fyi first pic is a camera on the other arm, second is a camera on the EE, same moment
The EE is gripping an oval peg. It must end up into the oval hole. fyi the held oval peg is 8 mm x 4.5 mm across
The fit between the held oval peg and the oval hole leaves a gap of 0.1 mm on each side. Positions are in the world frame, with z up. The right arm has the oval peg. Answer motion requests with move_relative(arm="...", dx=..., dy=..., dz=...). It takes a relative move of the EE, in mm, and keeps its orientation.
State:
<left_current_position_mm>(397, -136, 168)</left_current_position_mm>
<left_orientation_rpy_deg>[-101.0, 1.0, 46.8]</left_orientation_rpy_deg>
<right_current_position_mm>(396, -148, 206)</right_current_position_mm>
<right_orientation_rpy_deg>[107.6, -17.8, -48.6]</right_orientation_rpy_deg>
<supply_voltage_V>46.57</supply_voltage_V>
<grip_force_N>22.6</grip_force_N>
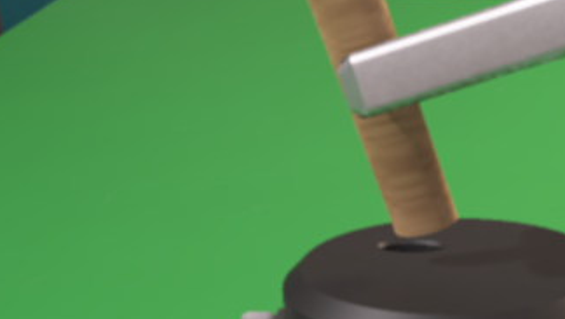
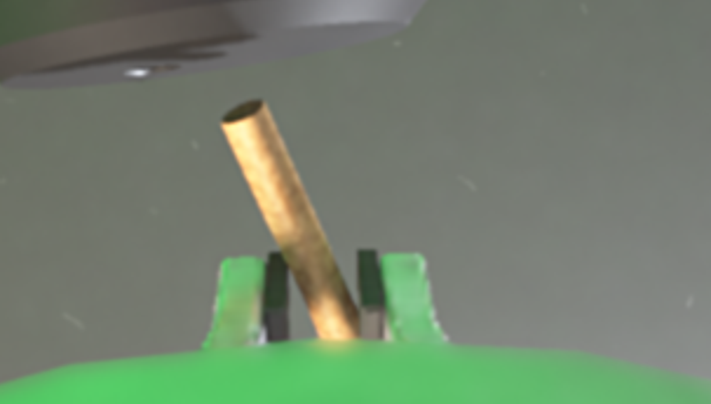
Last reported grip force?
22.6 N

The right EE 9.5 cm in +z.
move_relative(arm="right", dx=0, dy=0, dz=95)
